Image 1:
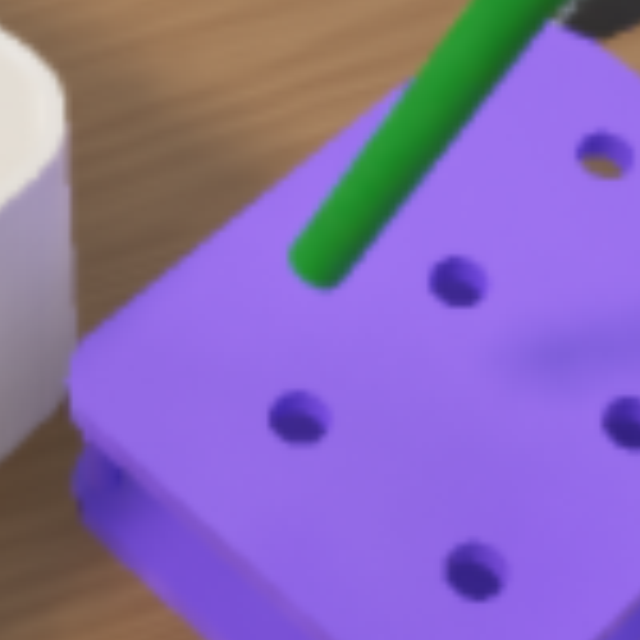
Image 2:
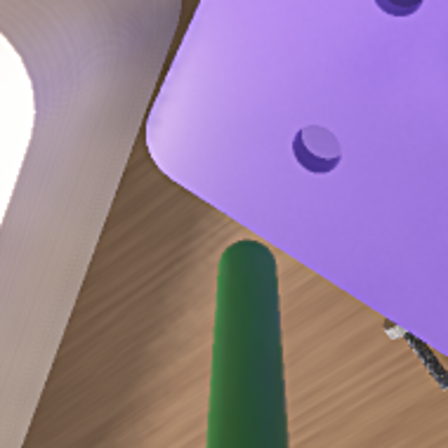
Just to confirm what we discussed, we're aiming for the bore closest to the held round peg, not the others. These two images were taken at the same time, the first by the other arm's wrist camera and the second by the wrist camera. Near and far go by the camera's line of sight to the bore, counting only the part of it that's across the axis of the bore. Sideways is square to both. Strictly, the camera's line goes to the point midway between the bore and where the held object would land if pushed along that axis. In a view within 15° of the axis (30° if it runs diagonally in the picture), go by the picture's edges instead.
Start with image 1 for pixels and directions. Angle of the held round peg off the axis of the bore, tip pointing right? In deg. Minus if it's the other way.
-19.7
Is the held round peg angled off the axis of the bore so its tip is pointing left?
yes
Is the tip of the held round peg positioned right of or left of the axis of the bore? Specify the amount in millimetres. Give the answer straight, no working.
0.0 mm
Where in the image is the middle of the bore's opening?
(300, 418)
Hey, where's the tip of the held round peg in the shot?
(317, 262)
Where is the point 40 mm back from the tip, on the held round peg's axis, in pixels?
(474, 56)
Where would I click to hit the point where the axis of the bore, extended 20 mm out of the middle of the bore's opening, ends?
(309, 335)
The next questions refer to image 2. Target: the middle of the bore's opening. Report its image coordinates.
(316, 149)
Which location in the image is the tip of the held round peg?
(247, 269)
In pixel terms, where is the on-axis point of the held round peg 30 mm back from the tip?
(247, 422)
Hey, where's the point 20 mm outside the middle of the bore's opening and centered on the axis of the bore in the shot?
(282, 209)
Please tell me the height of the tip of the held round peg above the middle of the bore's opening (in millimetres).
35.4 mm
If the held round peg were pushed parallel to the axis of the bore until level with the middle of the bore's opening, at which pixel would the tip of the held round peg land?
(316, 148)
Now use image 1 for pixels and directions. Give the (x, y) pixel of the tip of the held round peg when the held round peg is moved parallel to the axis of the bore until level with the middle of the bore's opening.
(300, 417)
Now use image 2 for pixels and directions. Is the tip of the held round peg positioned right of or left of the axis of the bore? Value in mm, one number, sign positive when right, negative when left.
-0.1
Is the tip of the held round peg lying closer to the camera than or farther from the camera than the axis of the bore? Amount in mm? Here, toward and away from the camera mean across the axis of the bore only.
closer, 0.1 mm
